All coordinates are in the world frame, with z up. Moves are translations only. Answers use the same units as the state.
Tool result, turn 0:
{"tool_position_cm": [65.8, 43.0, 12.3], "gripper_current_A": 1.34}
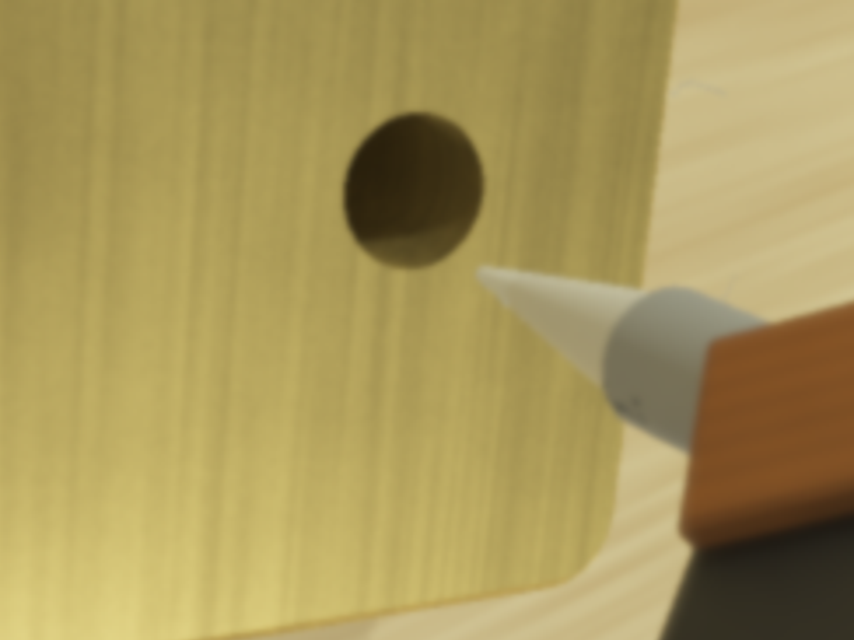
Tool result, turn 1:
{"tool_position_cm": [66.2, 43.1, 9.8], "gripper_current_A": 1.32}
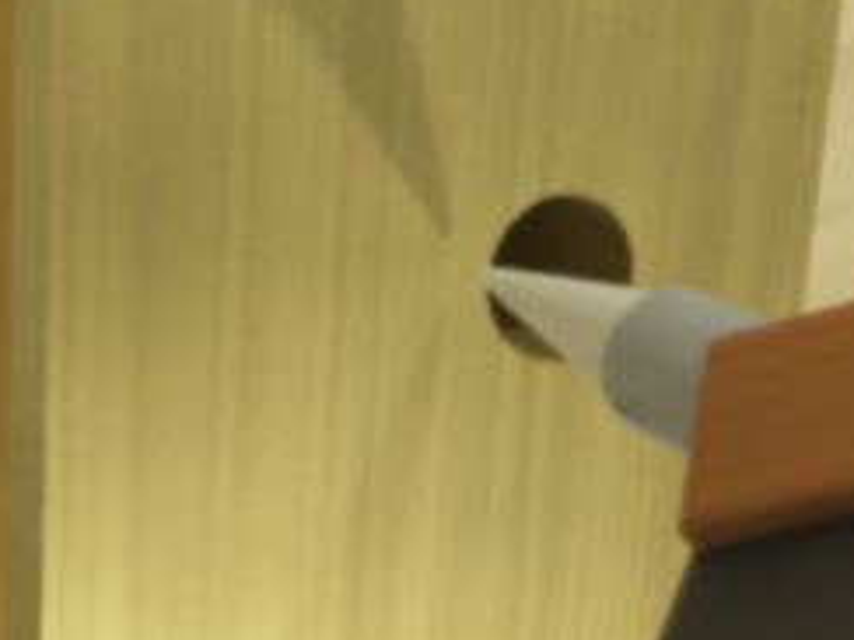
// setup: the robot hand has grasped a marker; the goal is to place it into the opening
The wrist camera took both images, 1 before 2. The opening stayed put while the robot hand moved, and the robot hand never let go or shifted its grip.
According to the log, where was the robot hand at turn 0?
[65.8, 43.0, 12.3]

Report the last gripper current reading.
1.32 A

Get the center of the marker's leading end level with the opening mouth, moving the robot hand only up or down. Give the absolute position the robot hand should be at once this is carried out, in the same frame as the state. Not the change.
[66.2, 43.1, 9.5]
